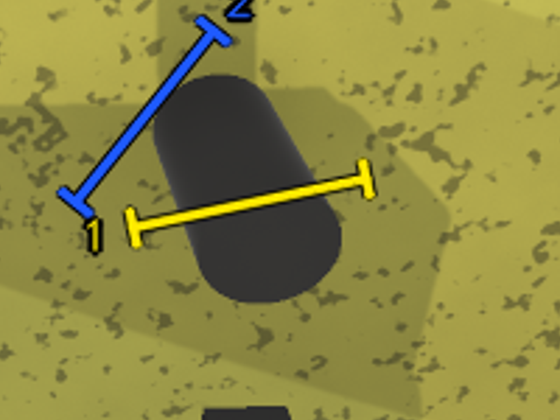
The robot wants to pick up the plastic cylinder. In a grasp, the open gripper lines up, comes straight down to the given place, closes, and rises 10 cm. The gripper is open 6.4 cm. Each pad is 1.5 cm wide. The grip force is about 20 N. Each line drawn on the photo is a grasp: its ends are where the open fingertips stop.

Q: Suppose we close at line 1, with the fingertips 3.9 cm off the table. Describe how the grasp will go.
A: It's held firmly, and lifts cleanly.
